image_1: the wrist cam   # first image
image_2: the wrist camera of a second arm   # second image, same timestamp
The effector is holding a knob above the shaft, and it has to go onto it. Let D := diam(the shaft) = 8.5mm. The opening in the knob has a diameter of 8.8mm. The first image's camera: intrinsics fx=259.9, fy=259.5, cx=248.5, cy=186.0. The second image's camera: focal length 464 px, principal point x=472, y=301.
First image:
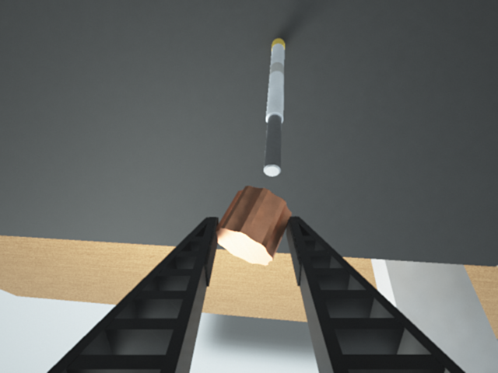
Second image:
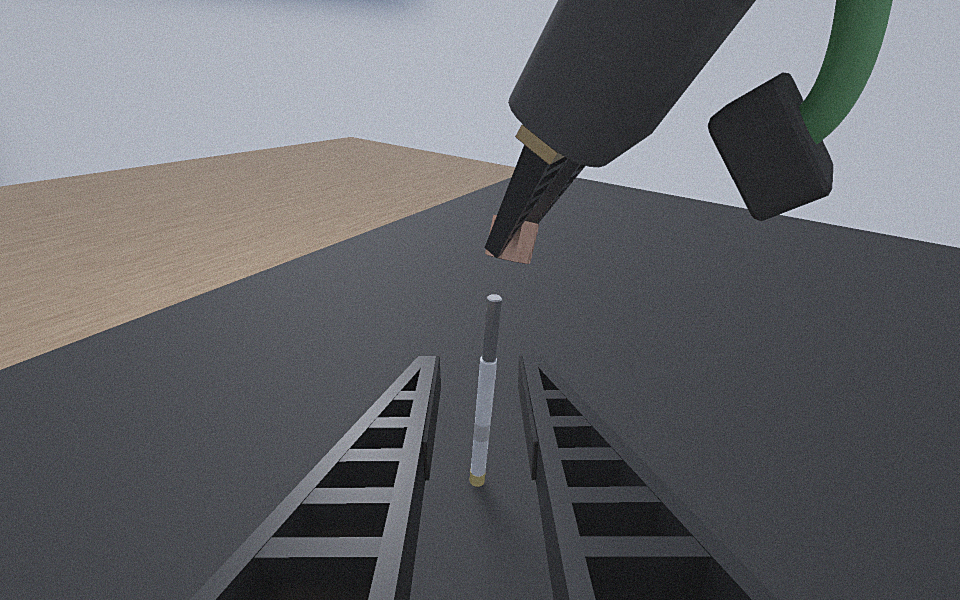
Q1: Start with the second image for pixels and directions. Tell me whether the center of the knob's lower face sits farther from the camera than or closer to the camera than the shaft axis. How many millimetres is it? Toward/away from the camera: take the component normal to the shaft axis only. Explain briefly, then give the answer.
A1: The second image: leading end at x=507, y=258, shaft at x=494, y=297
The first image: leading end at x=263, y=205, shaft at x=272, y=171
Let g be the gap along the axis, d the offset away from the second image's camera, and s the offset to the right in the second image
s ≈ 4.9 mm
In the second image it looks 21.3 mm out along the axis: 0.89 g + 0.46 d = 21.3
In the first image it looks -2.8 mm across the axis (right is positive): -0.9 d - 0.44 s = -2.8
Solving: g = 23.6 mm, d = 0.7 mm
Final answer: farther, 0.7 mm
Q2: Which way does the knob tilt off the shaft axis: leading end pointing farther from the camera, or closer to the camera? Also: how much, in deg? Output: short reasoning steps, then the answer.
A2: If it were straight, the knob would be seen about 68° from end-on
It's seen about 86° from end-on
Its back end leans 86 - 68 = 18° farther from the camera, so its leading end points closer to the camera
Final answer: closer, 18°
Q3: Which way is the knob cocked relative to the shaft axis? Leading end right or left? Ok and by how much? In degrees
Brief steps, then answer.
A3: Leading end at x=507, y=258
10 mm back along its center line: x=511, y=240
If it were straight, that would be at x=509, y=241
The difference has a component of 2.2 px right
At about 1.87 px/mm, that's 2.2 / 1.87 = 1.2 mm
Its back end leans asin(1.2 / 10) = 7° that way, so its leading end points left
Final answer: left, 7°
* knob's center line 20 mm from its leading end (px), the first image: x=243, y=244
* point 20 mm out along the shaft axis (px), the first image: x=270, y=204
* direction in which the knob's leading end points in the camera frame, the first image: [0.42, -0.73, 0.54]
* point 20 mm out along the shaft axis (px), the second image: x=497, y=264
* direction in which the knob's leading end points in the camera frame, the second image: [-0.21, 0.96, 0.17]
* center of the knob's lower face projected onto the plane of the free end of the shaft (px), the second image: x=503, y=297
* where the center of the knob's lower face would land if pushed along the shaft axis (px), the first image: x=266, y=165
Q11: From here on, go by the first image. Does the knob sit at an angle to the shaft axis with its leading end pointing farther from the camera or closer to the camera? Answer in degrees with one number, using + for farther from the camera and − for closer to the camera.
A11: -2
